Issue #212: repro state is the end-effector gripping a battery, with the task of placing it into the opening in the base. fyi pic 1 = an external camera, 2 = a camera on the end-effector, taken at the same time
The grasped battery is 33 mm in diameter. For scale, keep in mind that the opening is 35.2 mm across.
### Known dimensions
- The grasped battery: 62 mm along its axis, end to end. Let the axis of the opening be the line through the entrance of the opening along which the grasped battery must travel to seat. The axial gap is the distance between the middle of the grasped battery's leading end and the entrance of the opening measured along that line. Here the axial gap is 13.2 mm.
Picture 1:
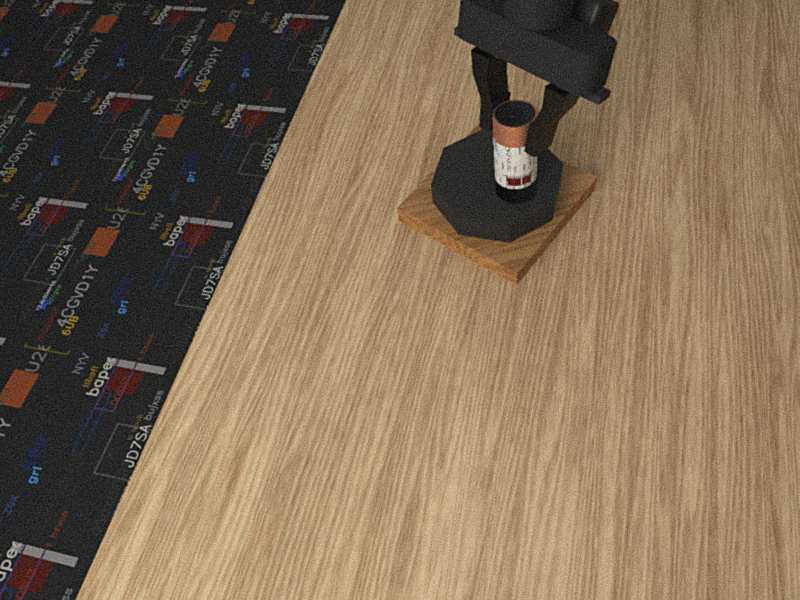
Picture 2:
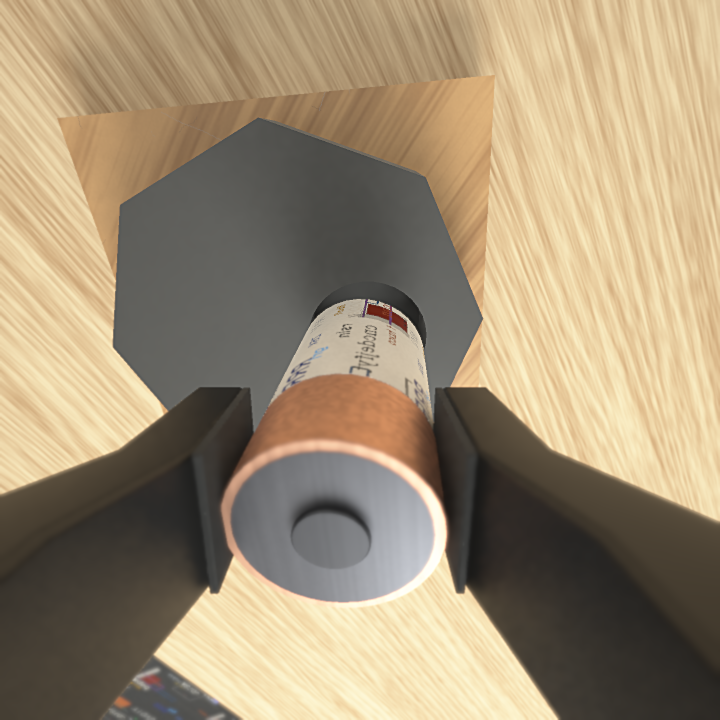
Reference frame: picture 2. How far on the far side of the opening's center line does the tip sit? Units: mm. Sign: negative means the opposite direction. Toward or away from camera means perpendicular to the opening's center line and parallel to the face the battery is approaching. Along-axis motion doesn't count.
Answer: 0

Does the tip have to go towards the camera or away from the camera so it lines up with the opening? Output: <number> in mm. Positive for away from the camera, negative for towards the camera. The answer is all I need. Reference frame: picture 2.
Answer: 0

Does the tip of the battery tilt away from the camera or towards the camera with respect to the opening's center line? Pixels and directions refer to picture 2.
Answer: away

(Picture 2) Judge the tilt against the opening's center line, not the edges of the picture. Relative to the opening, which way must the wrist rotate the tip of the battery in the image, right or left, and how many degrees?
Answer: Left, 4 degrees

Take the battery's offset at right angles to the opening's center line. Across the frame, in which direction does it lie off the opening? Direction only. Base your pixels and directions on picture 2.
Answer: left

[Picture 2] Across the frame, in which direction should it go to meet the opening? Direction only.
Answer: right

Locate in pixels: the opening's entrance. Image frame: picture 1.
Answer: (516, 187)

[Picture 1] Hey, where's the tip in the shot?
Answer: (515, 174)

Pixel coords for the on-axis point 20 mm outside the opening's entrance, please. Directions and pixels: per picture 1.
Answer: (517, 170)

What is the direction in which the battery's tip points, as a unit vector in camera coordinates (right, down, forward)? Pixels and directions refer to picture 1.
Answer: [0.13, 0.61, 0.78]

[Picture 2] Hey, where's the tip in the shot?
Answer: (362, 357)

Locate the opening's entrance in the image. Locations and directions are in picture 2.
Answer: (367, 339)

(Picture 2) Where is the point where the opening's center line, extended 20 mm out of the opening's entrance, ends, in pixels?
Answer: (368, 371)

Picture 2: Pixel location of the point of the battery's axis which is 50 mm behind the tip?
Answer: (340, 483)

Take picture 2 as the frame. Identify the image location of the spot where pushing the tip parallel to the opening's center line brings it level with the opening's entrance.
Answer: (362, 337)

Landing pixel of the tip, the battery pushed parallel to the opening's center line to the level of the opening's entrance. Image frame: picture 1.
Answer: (515, 186)

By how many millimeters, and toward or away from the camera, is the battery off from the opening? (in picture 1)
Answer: 1 mm away from the camera.

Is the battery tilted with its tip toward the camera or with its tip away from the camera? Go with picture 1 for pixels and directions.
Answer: It's tilted 4° with its tip toward the camera.
